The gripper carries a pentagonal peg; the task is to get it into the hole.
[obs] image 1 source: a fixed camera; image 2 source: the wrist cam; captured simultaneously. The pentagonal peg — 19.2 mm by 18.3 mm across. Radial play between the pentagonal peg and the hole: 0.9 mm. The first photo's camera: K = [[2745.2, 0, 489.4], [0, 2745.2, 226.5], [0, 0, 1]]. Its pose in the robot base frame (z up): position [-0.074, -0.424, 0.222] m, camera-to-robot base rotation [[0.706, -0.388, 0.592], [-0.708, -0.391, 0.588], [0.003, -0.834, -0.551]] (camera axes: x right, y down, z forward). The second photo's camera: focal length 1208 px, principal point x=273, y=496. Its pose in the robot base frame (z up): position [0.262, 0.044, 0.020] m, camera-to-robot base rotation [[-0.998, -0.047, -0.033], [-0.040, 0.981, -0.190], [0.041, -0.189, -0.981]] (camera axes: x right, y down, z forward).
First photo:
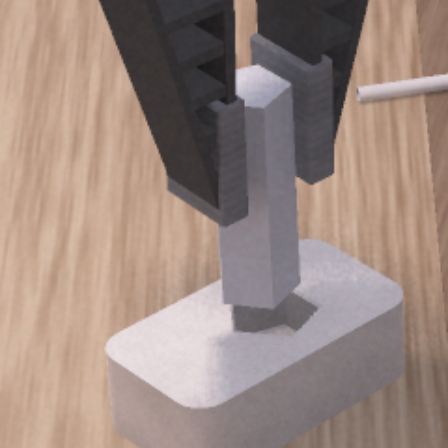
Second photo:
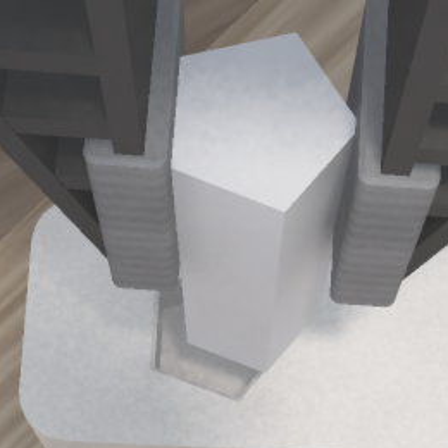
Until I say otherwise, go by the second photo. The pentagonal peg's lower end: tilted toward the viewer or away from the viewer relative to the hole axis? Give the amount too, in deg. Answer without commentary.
0°
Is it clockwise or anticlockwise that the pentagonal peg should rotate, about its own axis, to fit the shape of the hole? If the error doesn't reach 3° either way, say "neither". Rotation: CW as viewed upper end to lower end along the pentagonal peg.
neither
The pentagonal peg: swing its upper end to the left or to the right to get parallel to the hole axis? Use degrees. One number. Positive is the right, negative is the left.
0
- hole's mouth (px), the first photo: x=272, y=310
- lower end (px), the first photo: x=257, y=286
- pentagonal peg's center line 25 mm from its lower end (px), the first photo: x=252, y=196
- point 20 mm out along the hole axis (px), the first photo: x=268, y=239
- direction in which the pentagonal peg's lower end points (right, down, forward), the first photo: [0.00, 0.83, 0.55]
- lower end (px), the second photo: x=248, y=306
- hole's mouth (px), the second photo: x=217, y=326
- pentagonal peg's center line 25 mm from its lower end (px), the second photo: x=252, y=236
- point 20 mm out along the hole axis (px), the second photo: x=216, y=277
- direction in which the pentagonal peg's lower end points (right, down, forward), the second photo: [-0.04, 0.19, 0.98]
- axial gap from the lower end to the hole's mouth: 0.0090 m
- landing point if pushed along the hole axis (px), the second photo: x=246, y=327
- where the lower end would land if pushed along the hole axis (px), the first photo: x=258, y=318
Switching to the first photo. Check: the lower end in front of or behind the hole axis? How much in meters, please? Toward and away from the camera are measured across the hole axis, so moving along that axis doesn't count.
0.0029 m in front
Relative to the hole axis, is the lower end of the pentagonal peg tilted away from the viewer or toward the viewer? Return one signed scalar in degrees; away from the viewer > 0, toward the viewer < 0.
0
